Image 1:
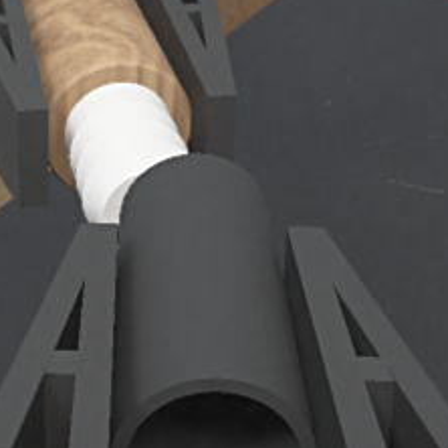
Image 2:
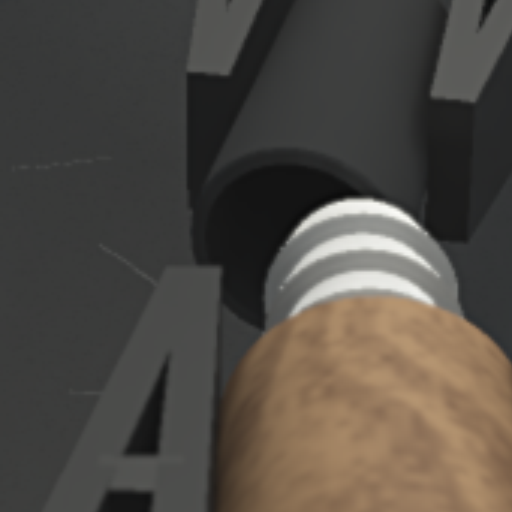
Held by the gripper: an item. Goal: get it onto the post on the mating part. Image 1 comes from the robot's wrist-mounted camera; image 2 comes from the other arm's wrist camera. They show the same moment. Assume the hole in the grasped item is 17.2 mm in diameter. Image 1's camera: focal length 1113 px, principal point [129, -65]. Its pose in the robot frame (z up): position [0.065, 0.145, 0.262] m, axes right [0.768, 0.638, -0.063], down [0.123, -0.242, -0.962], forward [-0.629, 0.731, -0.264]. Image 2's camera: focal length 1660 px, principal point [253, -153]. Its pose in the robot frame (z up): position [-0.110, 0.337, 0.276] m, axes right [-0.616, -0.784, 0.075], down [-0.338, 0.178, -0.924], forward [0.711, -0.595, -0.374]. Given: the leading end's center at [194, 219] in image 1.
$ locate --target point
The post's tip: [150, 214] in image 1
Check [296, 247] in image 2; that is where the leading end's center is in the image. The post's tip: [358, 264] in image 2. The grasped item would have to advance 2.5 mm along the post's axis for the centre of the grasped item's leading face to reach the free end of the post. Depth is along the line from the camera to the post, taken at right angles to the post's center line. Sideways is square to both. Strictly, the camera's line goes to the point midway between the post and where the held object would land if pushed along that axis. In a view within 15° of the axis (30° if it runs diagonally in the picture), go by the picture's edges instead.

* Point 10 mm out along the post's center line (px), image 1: [166, 257]
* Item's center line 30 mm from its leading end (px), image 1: [206, 371]
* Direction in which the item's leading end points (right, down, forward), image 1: [0.01, -0.30, 0.95]
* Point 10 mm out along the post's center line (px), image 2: [352, 207]
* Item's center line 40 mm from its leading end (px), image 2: [365, 58]
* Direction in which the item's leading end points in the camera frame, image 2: [-0.22, 0.31, -0.92]
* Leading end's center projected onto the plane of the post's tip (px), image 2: [296, 262]
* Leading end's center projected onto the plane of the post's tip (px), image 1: [189, 209]
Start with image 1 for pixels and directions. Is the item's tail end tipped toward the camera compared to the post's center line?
Yes
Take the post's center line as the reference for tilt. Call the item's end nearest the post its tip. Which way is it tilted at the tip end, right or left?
right
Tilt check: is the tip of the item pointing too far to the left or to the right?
right
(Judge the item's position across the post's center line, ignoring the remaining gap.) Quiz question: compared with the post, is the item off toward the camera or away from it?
Away from it
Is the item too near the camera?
No
